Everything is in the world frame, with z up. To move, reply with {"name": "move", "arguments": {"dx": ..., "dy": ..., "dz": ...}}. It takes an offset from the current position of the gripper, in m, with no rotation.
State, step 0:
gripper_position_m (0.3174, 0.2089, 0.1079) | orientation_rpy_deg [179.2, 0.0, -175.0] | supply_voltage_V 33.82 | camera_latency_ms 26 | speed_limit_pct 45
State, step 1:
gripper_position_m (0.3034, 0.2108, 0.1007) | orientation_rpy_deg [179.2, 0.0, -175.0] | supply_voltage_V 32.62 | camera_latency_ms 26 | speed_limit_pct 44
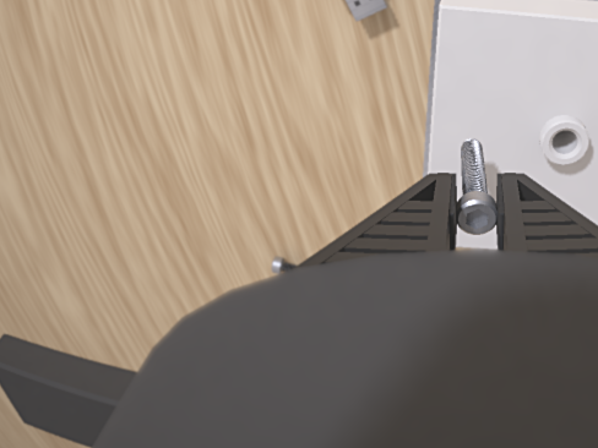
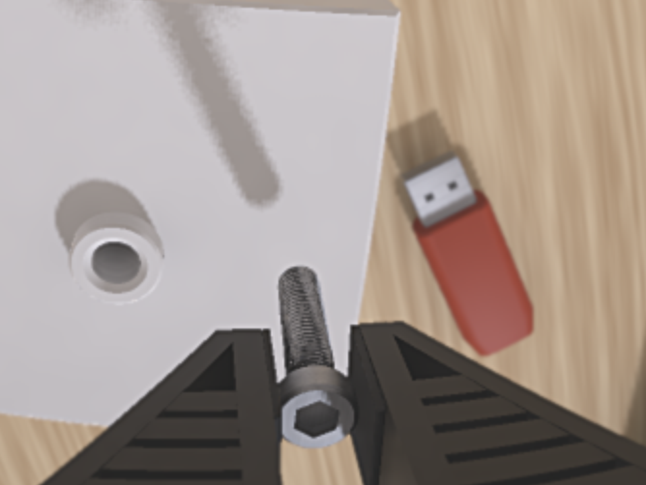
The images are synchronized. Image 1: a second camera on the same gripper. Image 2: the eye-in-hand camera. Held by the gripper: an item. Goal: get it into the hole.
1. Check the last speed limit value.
44%
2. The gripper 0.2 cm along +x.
{"name": "move", "arguments": {"dx": 0.0020, "dy": 0.0000, "dz": 0.0000}}
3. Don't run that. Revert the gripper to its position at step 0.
{"name": "move", "arguments": {"dx": 0.0140, "dy": -0.0019, "dz": 0.0072}}
